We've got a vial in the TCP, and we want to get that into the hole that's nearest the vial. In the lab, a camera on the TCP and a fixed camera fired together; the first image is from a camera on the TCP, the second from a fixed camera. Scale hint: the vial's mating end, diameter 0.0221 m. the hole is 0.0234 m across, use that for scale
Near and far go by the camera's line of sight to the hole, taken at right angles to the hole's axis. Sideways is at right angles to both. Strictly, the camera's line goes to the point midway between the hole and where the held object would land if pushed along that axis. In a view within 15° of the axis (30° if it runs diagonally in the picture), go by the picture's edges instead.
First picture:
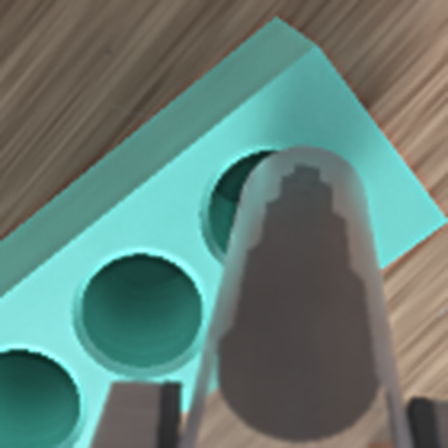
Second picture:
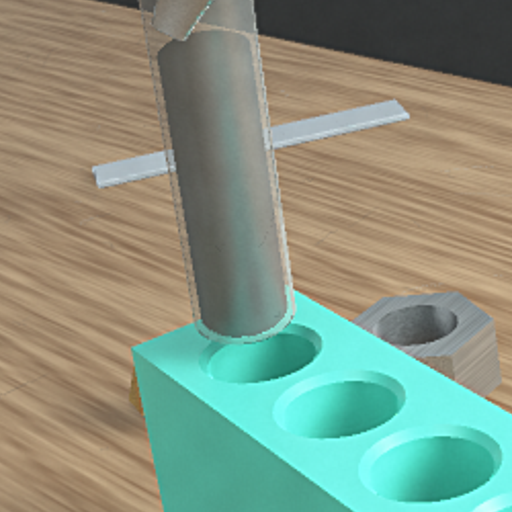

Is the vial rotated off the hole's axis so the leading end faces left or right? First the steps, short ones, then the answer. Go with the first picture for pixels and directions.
Leading end at x=303, y=206
50 mm back along its center line: x=299, y=321
If it were straight, that would be at x=350, y=305
The difference has a component of 53.0 px left
At about 7.99 px/mm, that's 53.0 / 7.99 = 6.6 mm
Its tail end leans asin(6.6 / 50) = 8° that way, so its leading end points right
Final answer: Right
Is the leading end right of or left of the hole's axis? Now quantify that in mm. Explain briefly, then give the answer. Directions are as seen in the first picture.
Leading end at x=303, y=206, hole at x=272, y=215
Gap along the axis ≈ 6.0 mm
Pushed straight in, it lands at x=299, y=198
Its miss has a component of 31.2 px right
Scale that way ≈ 5.58 px/mm
Offset = 31.2 / 5.58 = 5.6 mm
Final answer: Right, 5.6 mm
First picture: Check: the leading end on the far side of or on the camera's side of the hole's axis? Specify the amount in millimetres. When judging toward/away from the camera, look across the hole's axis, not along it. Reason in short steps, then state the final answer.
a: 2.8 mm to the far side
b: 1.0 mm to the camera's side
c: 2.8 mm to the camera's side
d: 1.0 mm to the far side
The first picture: leading end at x=303, y=206, hole at x=272, y=215
The second picture: leading end at x=245, y=317, hole at x=260, y=352
Let g be the gap along the axis, d the offset away from the first picture's camera, and s the offset to the right in the first picture
s ≈ 5.6 mm
In the first picture it looks 0.3 mm out along the axis: 0.27 g + 0.96 d - 0.06 s = 0.3
In the second picture it looks 7.7 mm out along the axis: 0.89 g + 0.08 d + 0.45 s = 7.7
Solving: g = 5.9 mm, d = -1.0 mm
Final answer: b
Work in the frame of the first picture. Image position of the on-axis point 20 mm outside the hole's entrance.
x=283, y=246
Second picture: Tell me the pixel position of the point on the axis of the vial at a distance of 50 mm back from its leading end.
x=213, y=112
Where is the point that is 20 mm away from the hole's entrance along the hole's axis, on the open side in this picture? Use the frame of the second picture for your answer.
x=246, y=267
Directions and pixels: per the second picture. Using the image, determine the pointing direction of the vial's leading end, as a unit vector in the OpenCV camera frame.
[0.12, 0.89, 0.43]
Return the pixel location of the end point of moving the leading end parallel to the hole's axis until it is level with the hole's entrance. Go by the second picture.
x=249, y=342
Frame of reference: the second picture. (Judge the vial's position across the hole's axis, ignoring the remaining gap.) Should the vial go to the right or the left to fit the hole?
It should go to the right.
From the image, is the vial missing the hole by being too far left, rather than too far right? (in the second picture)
Yes
